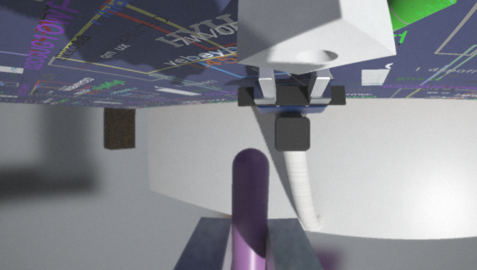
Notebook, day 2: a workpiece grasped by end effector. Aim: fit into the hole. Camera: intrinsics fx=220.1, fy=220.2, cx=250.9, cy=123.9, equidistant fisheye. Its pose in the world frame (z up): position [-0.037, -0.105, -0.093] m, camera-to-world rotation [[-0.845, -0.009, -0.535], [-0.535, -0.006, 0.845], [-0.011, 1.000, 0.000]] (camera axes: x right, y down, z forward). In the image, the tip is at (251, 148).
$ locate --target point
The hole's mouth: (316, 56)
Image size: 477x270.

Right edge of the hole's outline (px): (337, 57)
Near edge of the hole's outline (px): (320, 49)
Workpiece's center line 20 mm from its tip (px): (250, 204)
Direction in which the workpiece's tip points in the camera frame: [0.02, -1.00, 0.01]
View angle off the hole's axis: 73 deg
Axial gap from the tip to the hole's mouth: 0.0313 m
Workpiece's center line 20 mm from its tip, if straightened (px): (250, 204)
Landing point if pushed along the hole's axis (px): (252, 57)
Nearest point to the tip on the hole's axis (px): (317, 149)

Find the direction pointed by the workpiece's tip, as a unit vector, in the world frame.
[-0.02, 0.00, -1.00]

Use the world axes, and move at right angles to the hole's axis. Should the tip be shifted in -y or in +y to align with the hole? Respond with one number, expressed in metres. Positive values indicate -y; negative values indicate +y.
0.0149

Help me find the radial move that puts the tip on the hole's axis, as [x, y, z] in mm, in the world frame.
[-16.6, -14.9, 0.0]

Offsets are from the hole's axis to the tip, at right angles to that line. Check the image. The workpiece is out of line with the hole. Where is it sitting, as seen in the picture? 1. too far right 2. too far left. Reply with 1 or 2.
2

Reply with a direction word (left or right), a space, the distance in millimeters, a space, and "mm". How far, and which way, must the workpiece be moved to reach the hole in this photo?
right 22.3 mm

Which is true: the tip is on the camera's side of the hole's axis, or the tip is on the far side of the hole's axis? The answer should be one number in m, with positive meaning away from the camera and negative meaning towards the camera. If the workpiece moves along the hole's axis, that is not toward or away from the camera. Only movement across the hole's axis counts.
0.0004

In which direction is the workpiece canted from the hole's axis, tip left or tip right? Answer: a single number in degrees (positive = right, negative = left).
0
